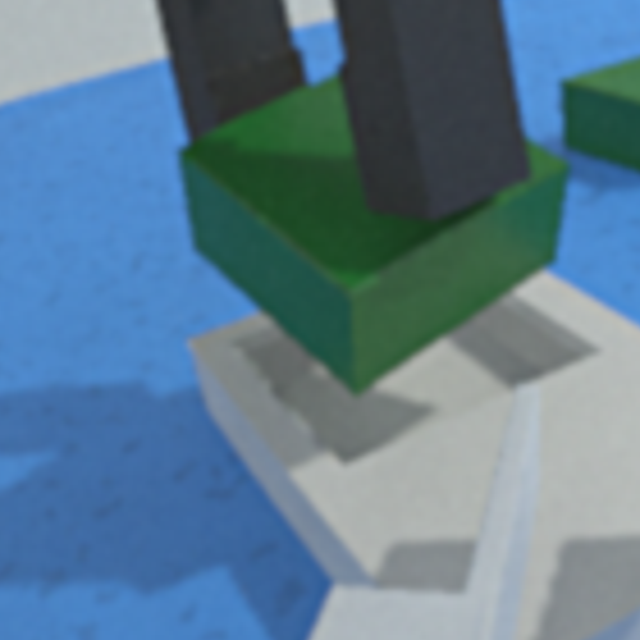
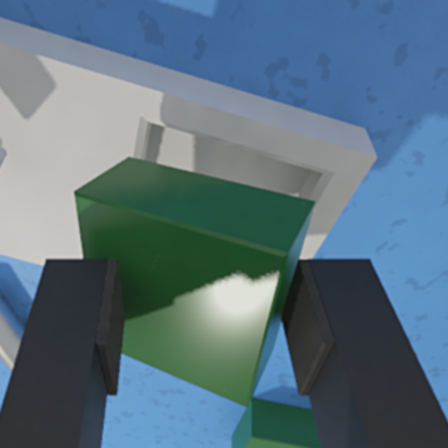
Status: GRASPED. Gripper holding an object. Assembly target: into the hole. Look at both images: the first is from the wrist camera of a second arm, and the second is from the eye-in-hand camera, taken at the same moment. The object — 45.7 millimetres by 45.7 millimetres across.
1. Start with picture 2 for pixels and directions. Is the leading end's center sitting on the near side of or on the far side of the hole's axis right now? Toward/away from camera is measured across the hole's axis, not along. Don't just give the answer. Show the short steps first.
Picture 2: leading end at (207, 258), hole at (209, 224)
Picture 1: leading end at (372, 256), hole at (404, 346)
Let g be the gap along the axis, d the offset away from picture 2's camera, and s the offset to the right in picture 2
s ≈ 0.6 mm
In picture 2 it looks 8.8 mm out along the axis: 0.58 g + 0.82 d = 8.8
In picture 1 it looks 16.4 mm out along the axis: 0.87 g + 0.27 d + 0.42 s = 16.4
Solving: g = 19.5 mm, d = -3.1 mm
=> Near side
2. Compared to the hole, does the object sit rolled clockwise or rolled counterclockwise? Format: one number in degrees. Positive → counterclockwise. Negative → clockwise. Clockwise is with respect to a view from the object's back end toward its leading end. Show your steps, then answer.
Across its leading end, its midline runs from (134, 235) to (289, 284)
Matched to the hole, that would run from (136, 220) to (283, 298)
So it's rolled about 13° counterclockwise
=> 13
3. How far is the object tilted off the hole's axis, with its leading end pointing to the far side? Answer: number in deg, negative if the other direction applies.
4
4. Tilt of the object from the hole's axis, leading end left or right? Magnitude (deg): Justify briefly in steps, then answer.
Leading end at (207, 258)
20 mm back along its center line: (172, 301)
If it were straight, that would be at (199, 313)
The difference has a component of 28.3 px left
At about 4.33 px/mm, that's 28.3 / 4.33 = 6.5 mm
Its back end leans asin(6.5 / 20) = 19° that way, so its leading end points right
=> Right, 19°
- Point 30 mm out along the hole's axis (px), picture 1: (379, 197)
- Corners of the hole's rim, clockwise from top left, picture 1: (241, 342), (452, 262), (587, 350), (342, 458)
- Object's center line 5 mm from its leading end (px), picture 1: (372, 235)
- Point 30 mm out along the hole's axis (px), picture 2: (199, 293)
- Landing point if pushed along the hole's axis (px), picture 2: (212, 216)
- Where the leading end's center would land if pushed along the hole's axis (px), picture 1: (390, 351)
